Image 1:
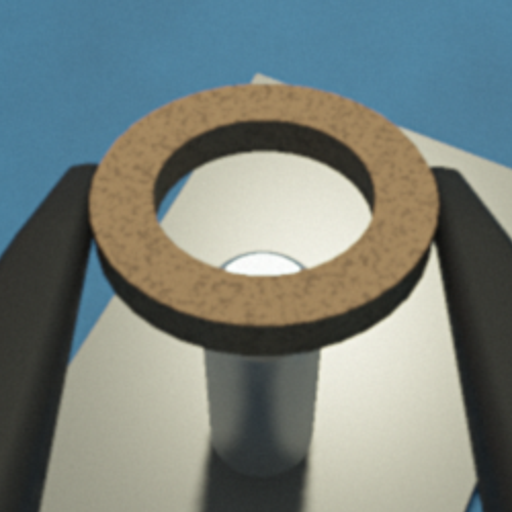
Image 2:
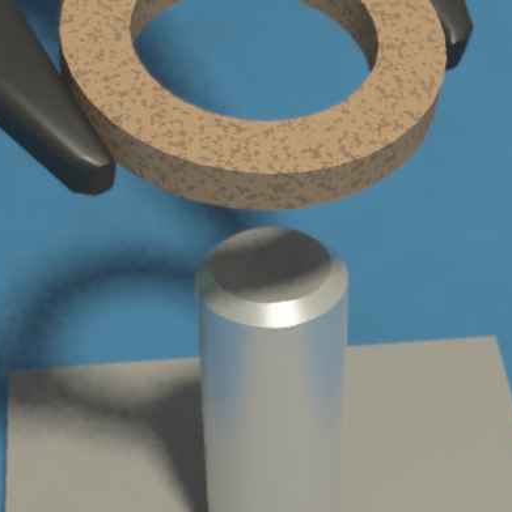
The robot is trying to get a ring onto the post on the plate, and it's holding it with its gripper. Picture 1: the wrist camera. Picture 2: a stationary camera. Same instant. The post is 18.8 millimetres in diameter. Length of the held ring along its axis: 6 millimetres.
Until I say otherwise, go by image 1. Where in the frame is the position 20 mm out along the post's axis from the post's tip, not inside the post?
[263, 224]
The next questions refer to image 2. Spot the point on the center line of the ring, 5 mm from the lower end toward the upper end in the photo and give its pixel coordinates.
[254, 38]
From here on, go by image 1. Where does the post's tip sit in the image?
[262, 298]
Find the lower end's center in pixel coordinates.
[264, 224]
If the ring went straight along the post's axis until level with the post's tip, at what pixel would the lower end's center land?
[263, 320]
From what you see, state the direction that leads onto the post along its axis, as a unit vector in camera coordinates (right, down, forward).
[-0.01, 0.58, 0.81]
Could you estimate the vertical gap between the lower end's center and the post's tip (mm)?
25.5
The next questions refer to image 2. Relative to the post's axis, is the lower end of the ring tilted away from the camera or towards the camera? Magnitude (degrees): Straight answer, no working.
10° away
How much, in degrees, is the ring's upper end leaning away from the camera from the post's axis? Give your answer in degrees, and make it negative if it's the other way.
-10
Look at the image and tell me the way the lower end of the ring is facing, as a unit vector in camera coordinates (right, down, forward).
[-0.10, 0.60, 0.80]
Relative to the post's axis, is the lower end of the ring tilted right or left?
left
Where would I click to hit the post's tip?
[271, 264]
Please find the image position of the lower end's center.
[250, 72]
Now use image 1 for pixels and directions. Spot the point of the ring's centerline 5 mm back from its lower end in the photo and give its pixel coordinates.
[264, 196]
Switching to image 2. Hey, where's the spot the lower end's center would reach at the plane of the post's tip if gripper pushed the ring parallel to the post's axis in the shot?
[255, 248]
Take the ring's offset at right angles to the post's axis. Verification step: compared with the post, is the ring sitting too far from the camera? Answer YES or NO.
YES
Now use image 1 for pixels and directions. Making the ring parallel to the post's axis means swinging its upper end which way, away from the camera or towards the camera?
towards
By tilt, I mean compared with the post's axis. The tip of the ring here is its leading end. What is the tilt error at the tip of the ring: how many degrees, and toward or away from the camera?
12° toward the camera
